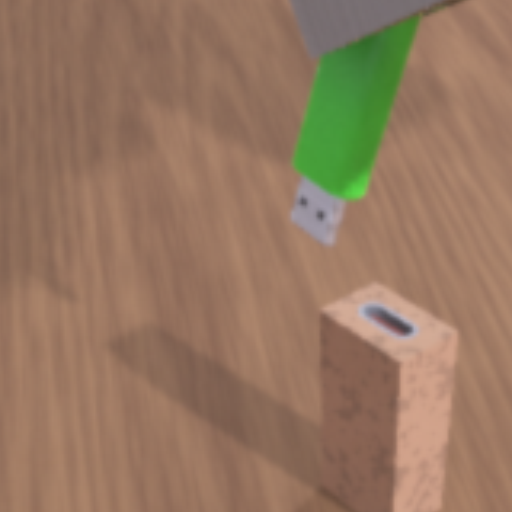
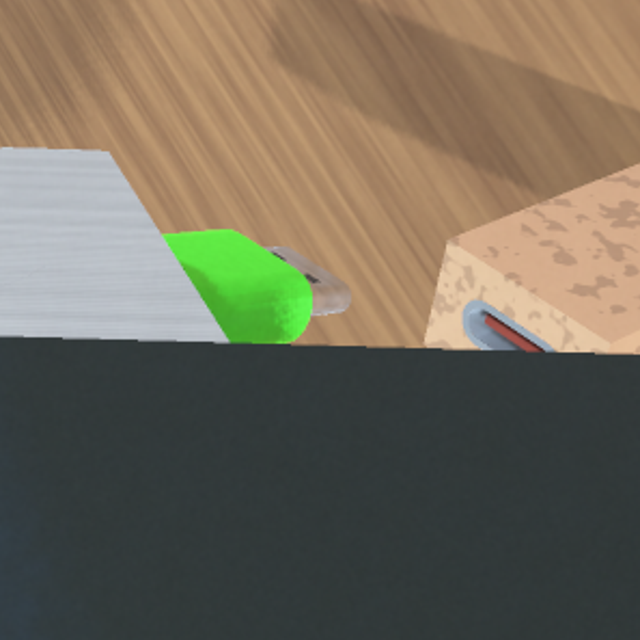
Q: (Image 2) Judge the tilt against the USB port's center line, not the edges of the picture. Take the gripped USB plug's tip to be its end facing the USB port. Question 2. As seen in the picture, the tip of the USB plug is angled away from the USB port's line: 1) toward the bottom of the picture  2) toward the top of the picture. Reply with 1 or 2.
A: 1
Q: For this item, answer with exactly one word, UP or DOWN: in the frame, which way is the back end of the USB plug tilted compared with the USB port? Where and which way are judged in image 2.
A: UP
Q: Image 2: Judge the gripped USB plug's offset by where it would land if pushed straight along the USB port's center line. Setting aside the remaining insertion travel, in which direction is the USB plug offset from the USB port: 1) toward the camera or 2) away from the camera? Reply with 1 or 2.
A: 2
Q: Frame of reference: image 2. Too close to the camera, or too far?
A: Too far.
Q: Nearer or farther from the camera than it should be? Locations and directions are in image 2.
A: farther
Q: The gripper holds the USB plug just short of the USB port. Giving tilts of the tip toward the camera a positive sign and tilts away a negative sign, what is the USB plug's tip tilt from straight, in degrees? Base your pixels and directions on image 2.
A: -17°
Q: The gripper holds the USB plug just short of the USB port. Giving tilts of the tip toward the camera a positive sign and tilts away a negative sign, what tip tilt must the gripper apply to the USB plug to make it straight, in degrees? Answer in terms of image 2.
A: +17°
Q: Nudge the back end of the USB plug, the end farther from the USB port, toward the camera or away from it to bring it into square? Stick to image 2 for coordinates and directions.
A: Away from it
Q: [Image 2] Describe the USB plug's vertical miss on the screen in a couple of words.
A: Too far up
